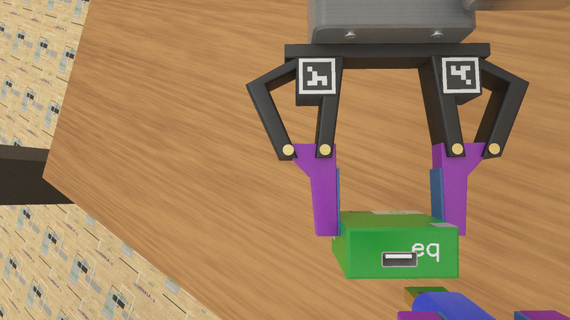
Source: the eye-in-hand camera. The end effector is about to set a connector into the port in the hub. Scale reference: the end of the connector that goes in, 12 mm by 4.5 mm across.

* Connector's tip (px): (423, 293)
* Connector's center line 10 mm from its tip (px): (437, 306)
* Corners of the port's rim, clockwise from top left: (382, 252), (416, 252), (416, 265), (382, 265)
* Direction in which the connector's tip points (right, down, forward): [0.00, 0.00, 1.00]

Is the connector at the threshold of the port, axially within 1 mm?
No
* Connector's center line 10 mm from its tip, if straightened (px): (437, 306)
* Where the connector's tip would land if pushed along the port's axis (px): (400, 271)

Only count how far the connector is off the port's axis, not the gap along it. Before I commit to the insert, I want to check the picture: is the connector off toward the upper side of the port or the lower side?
It's off toward the lower side in the picture.

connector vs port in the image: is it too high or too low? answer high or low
low
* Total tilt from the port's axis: 0°
